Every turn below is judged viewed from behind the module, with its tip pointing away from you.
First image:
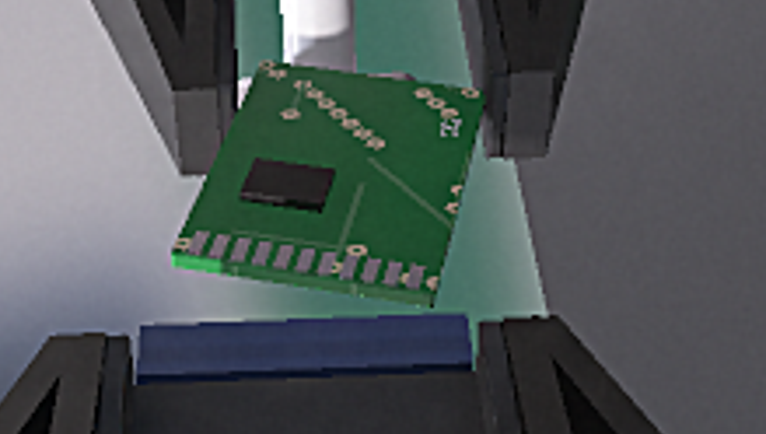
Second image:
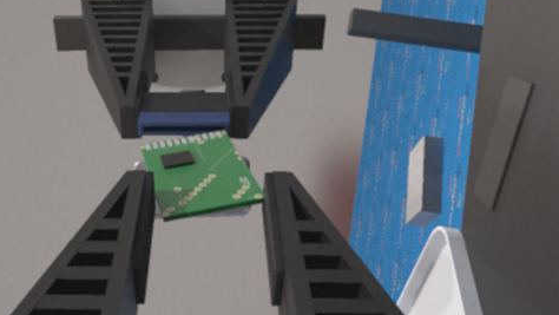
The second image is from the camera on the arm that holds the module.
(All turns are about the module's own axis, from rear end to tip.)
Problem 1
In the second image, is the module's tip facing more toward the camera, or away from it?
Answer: away
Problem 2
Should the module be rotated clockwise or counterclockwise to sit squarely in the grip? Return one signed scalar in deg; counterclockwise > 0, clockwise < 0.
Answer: -4.4
